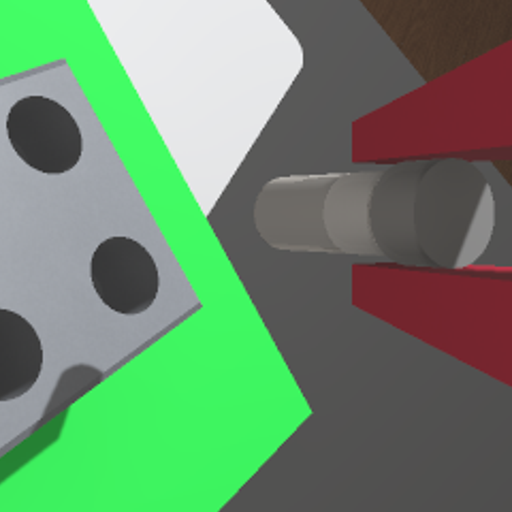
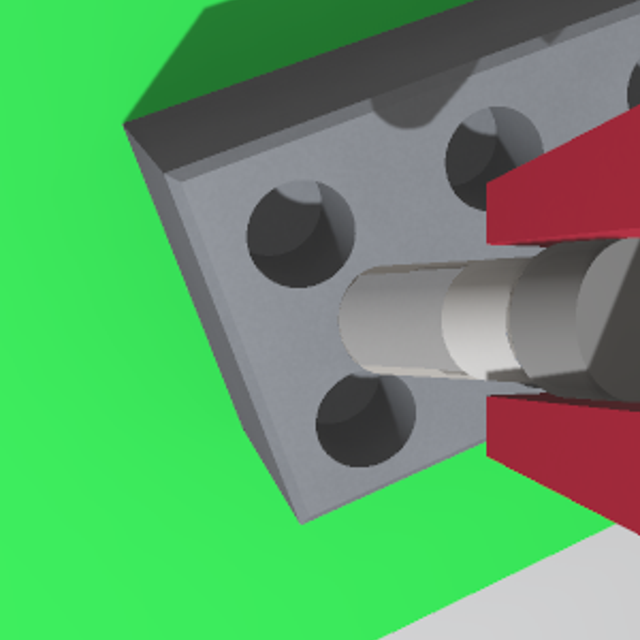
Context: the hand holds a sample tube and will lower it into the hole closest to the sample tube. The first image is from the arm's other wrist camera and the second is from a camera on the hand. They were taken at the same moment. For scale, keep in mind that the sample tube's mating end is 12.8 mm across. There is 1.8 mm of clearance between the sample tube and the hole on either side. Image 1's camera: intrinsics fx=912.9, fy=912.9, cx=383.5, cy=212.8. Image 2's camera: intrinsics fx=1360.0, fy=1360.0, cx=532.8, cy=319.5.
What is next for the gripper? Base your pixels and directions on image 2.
Swing the sample tube's back end 16.2° to the left and 14.2° toward the bottom of the picture, pivoting on its leading end. Shift the sample tube 1.7 mm to the right. Then guide it straight in.

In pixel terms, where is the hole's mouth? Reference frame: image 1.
(125, 275)

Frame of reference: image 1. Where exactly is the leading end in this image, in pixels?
(282, 213)

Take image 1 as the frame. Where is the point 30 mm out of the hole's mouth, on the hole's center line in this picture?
(224, 234)

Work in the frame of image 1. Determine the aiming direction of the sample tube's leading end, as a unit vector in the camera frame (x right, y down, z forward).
[-0.63, 0.00, 0.78]

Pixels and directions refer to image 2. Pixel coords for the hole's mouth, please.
(301, 234)

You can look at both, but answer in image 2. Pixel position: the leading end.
(381, 319)

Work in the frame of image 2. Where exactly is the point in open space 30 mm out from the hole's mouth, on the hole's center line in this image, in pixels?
(361, 289)

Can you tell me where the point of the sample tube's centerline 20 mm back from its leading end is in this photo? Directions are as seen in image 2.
(482, 319)

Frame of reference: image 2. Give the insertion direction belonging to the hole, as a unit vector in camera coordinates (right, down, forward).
[-0.40, -0.29, 0.87]

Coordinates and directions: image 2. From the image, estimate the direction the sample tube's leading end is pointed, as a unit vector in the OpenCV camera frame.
[-0.63, 0.00, 0.78]

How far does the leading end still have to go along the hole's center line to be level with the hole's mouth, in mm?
43.5 mm

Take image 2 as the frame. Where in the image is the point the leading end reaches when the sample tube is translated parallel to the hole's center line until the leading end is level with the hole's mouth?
(290, 233)

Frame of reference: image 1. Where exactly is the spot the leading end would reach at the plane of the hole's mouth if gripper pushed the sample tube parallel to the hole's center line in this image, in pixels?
(132, 275)
